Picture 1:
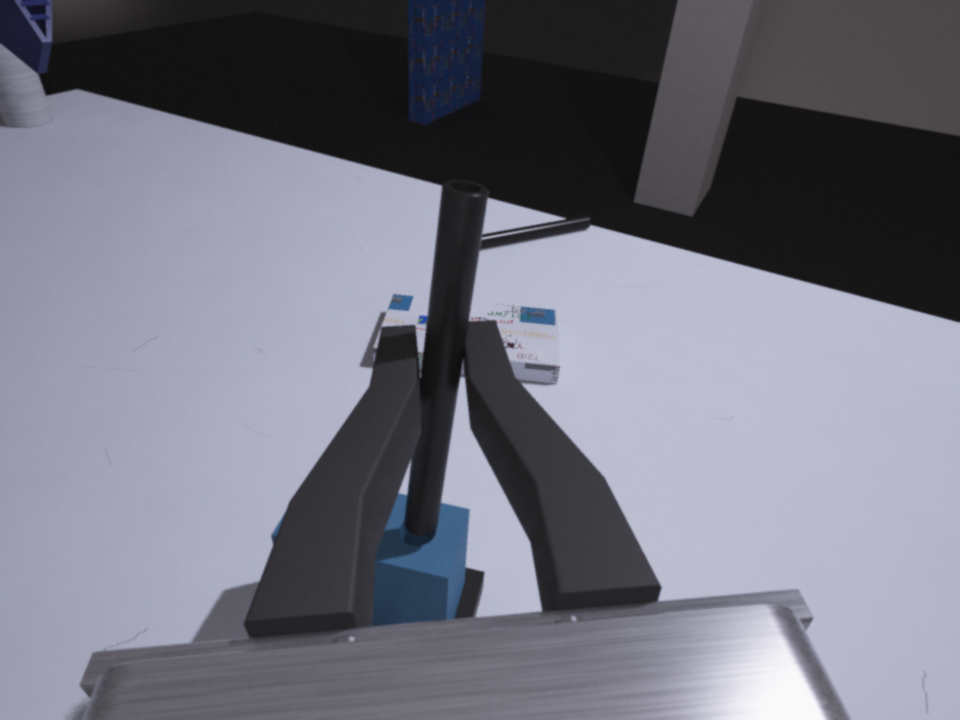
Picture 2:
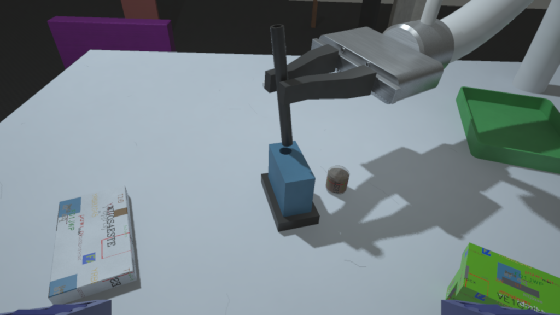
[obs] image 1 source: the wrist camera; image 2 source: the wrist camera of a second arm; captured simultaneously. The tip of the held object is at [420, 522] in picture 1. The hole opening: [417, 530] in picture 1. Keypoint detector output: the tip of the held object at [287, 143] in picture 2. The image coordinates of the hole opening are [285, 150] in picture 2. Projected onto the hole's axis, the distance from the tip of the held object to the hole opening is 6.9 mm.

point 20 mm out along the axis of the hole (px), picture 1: [417, 488]
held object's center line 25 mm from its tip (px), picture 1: [428, 462]
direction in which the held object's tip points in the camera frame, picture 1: [-0.14, 0.84, 0.52]
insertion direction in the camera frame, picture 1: [-0.06, 0.79, 0.61]
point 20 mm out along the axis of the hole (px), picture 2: [286, 133]
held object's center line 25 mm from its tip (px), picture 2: [285, 120]
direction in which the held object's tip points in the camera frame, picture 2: [0.09, 0.81, 0.59]
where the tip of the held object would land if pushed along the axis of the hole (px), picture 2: [287, 149]
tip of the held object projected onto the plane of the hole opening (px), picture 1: [420, 536]
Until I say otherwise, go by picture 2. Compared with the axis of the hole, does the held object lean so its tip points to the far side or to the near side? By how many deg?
1° to the near side
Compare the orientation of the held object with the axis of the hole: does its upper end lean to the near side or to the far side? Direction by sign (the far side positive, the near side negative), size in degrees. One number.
1
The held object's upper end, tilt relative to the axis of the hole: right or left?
left
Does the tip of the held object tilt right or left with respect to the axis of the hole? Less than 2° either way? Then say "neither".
right
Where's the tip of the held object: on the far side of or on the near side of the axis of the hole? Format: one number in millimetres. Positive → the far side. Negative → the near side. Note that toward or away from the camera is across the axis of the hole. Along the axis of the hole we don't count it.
2.4
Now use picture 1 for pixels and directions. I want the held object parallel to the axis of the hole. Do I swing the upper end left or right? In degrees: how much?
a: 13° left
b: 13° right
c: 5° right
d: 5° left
d
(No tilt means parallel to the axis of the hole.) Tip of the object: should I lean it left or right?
Right.
